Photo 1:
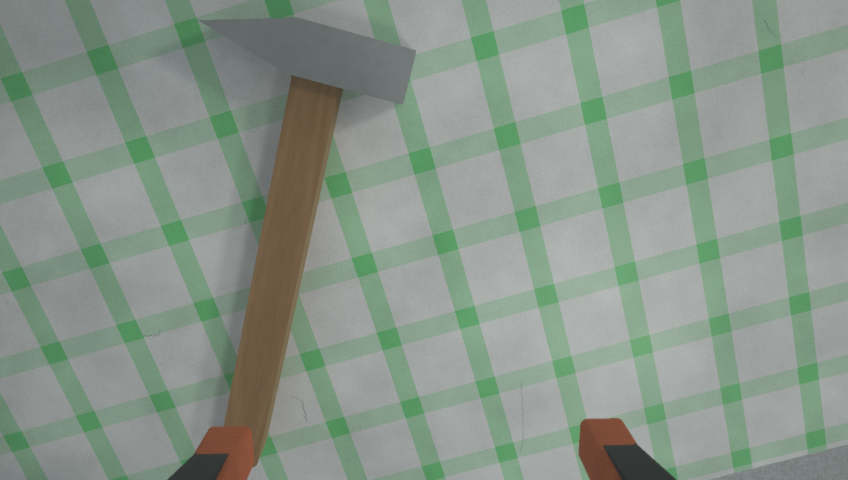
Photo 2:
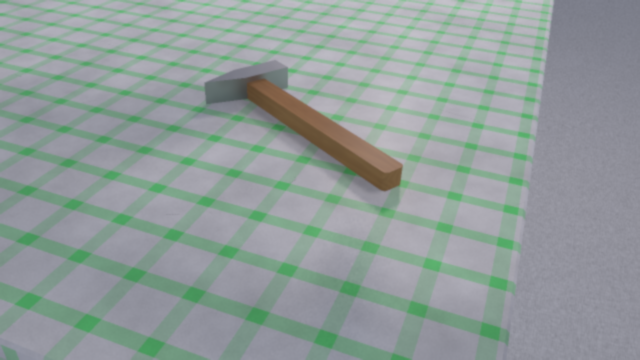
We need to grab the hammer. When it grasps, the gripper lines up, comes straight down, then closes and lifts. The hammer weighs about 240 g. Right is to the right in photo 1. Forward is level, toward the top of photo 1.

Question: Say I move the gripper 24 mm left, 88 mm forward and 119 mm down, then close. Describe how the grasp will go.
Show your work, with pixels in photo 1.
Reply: Open fingertips: [256, 69] and [448, 67]
Their height above the table: 10 mm
Way in: clear.
The fingers overlap it by 11 mm from their tips.
Width at the pads: 55 mm
Once gripped, the pads press on it about 20° from head-on.
Weight: about 240 g
Center of mass: [322, 88], 9 mm horizontally from the middle of where it's gripped
The pads can hold that.
Answer: It's held firmly, and lifts cleanly.

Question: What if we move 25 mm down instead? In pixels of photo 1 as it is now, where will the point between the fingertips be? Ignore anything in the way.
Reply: [416, 386]
